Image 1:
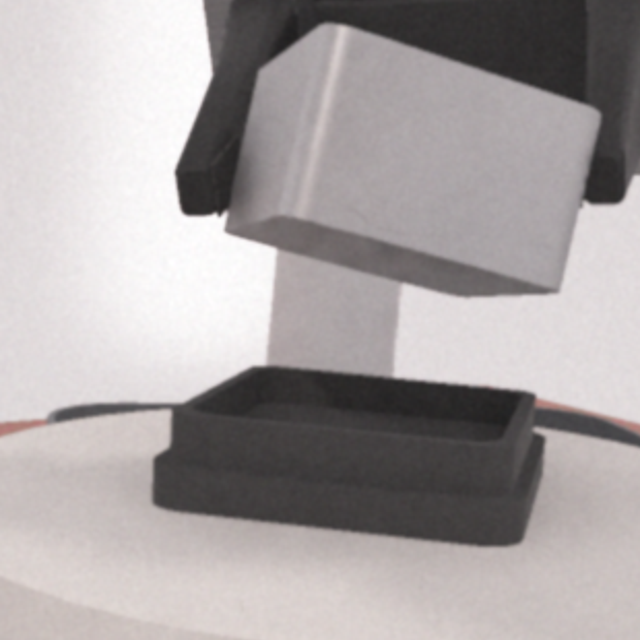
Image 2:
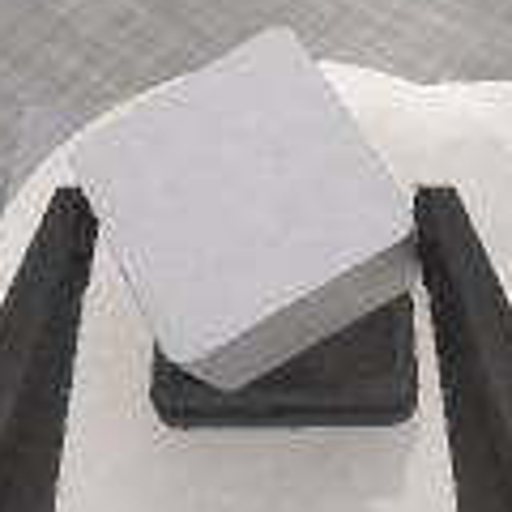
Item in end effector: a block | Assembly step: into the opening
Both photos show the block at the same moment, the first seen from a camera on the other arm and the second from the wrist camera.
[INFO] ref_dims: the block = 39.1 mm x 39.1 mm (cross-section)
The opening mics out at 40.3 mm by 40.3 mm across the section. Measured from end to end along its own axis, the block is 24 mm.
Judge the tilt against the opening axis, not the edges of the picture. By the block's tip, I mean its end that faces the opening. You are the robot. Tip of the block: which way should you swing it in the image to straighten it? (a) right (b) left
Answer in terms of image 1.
a

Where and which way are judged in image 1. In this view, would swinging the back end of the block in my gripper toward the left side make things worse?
No

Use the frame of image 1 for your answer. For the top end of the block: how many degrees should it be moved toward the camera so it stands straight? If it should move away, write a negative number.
+11.3°

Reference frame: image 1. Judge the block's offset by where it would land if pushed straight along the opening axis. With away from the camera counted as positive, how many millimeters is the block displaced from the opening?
2.2 mm
